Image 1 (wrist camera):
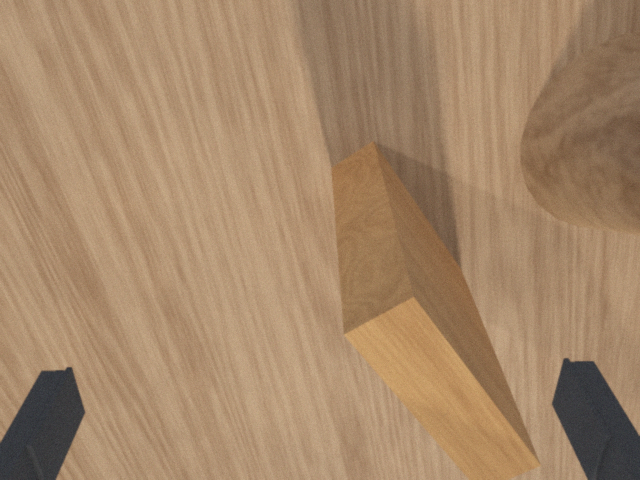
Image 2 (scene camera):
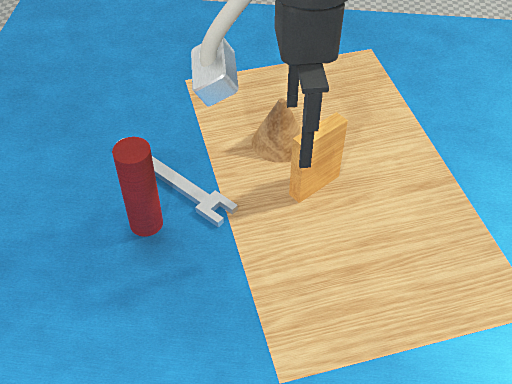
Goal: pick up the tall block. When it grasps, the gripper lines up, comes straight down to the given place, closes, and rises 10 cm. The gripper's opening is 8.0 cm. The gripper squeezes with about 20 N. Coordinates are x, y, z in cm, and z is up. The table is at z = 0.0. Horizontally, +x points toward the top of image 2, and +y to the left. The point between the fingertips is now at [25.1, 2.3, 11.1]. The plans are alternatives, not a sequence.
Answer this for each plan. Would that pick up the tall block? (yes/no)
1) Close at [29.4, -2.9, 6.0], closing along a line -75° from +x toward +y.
no
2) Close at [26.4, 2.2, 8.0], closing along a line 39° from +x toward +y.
yes
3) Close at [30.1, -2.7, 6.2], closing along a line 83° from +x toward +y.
no
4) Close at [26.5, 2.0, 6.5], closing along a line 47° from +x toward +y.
yes
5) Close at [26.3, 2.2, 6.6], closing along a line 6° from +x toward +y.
no
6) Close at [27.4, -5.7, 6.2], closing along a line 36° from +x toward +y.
no
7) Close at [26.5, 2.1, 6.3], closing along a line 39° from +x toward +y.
yes
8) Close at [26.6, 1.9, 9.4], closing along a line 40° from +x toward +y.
no
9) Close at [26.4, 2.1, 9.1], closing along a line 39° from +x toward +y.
no
